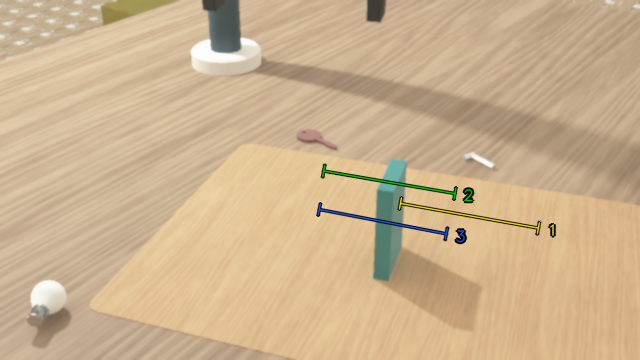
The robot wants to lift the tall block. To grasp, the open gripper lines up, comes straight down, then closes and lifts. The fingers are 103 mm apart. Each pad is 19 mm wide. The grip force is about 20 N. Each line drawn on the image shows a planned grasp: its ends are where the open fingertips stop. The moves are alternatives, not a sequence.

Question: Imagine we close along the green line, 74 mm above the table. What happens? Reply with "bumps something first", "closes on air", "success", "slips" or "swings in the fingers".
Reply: success

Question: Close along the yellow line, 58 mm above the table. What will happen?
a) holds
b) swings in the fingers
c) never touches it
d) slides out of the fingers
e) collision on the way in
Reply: e
